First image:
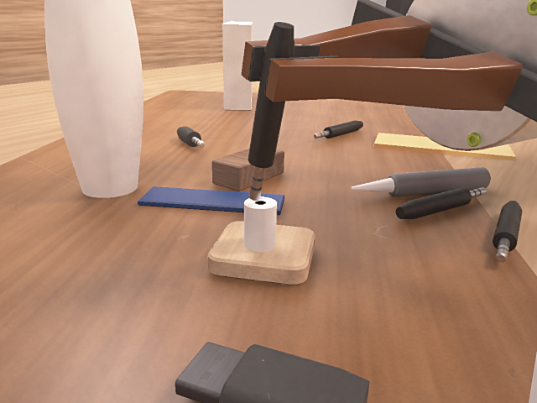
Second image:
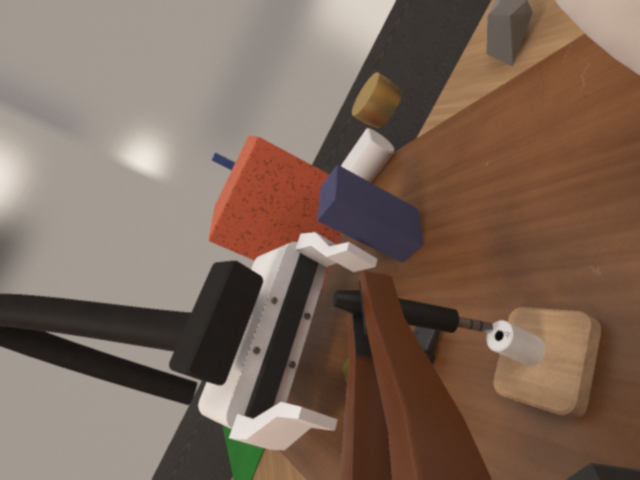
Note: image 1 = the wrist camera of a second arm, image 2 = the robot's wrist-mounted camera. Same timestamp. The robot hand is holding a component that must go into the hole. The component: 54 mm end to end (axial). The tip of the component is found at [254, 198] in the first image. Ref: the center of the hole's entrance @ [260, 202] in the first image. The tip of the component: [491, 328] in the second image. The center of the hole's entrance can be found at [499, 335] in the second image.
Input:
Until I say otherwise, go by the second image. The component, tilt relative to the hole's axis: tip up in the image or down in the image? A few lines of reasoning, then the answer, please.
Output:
Tip at [491, 328]
50 mm back along its center line: [347, 300]
If it were straight, that would be at [367, 270]
The difference has a component of 36.8 px down in the image
At about 3.32 px/mm, that's 36.8 / 3.32 = 11.1 mm
Its back end leans asin(11.1 / 50) = 13° that way, so its tip points up in the image
Final answer: up
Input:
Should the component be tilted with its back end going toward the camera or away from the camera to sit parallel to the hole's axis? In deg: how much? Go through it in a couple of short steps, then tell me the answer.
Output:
If it were straight, the component would be seen about 46° from end-on
It's seen about 56° from end-on
Its back end leans 56 - 46 = 10° away from the camera, so its tip points toward the camera
Final answer: toward, 10°
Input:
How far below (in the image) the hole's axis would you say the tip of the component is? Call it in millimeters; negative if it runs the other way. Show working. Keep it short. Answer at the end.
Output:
Tip at [491, 328], hole at [499, 335]
Gap along the axis ≈ 2.0 mm
Pushed straight in, it lands at [495, 330]
Its miss has a component of 3.5 px up in the image
Scale that way ≈ 3.03 px/mm
Offset = 3.5 / 3.03 = 1.2 mm
Final answer: -1.2
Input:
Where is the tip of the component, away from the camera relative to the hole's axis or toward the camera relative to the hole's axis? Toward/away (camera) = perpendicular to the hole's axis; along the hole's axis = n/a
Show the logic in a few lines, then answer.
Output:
The second image: tip at [491, 328], hole at [499, 335]
The first image: tip at [254, 198], hole at [260, 202]
Let g be the gap along the axis, d the offset away from the second image's camera, and s the offset downward in the second image
s ≈ -1.1 mm
In the second image it looks 3.0 mm out along the axis: 0.7 g + 0.71 d = 3.0
In the first image it looks 1.3 mm out along the axis: 0.93 g - 0.34 d - 0.16 s = 1.3
Solving: g = 2.0 mm, d = 2.2 mm
Final answer: away
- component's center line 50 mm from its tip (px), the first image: [281, 40]
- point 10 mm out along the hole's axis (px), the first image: [260, 173]
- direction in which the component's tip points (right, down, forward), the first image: [-0.16, 0.80, 0.58]
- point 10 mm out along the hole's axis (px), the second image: [476, 325]
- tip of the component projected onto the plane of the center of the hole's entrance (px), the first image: [254, 204]
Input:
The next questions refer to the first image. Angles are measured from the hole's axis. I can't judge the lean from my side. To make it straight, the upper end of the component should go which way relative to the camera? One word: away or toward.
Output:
away
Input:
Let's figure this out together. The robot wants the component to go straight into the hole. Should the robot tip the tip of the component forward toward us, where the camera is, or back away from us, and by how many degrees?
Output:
Forward toward us, 14 degrees.
